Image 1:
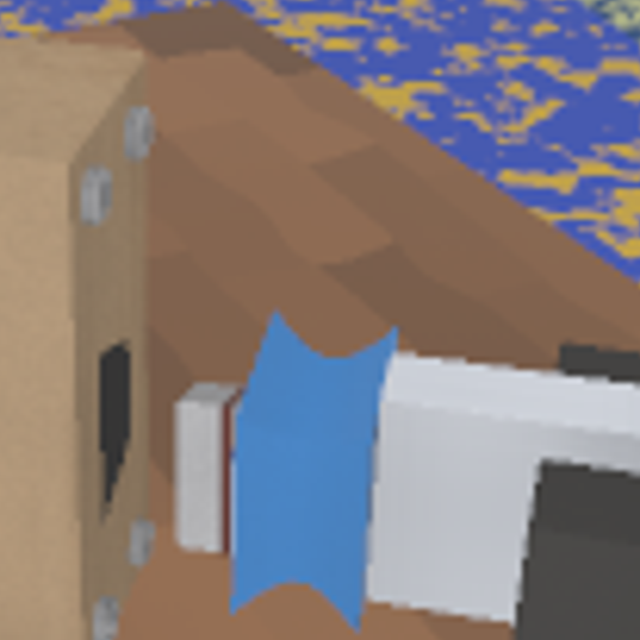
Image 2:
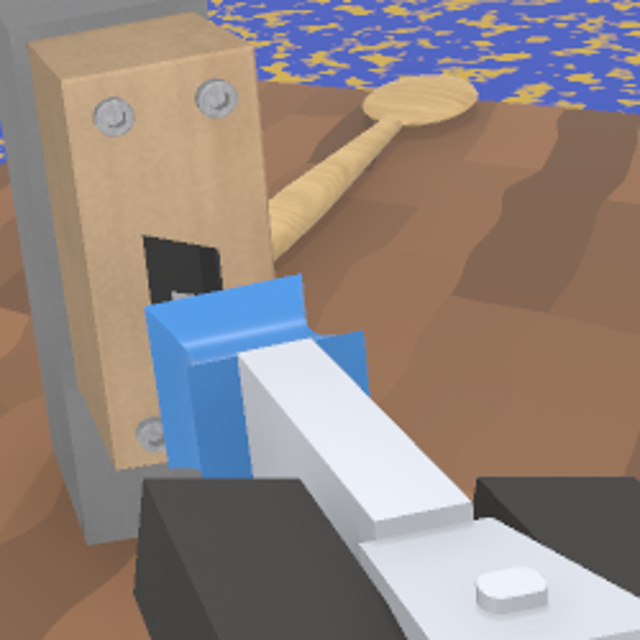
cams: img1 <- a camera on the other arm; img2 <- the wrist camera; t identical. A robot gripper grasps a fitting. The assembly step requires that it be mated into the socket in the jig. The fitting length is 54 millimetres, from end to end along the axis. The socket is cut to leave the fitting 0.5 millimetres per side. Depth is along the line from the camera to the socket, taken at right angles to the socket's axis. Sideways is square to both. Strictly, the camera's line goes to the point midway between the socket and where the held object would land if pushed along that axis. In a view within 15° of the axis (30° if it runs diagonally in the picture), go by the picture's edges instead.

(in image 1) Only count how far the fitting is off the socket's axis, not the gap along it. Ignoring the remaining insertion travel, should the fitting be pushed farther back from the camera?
No.
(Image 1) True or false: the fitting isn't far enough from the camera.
False
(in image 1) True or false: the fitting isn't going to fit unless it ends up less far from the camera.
True
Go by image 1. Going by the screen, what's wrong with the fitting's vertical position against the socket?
It's low
